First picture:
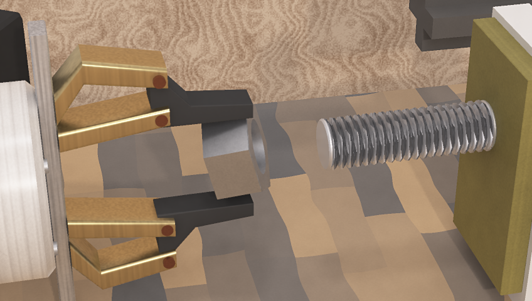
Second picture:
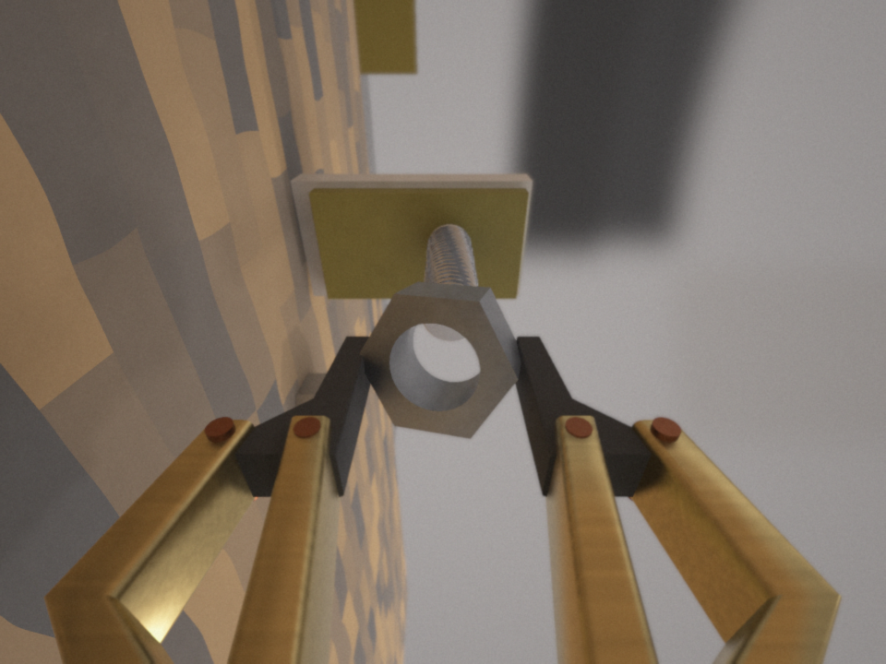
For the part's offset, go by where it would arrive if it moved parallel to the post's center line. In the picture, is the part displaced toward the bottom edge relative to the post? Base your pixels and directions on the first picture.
No
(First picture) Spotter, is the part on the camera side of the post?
No
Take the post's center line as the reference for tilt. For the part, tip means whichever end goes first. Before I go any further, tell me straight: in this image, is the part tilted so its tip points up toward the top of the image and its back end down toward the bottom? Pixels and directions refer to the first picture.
Yes
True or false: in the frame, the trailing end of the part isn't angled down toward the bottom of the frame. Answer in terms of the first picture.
False
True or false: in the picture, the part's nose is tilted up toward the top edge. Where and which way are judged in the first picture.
True
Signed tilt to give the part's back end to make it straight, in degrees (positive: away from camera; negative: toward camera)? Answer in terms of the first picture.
-21.5°
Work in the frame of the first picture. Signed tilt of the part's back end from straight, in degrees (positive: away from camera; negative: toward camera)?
+21.5°
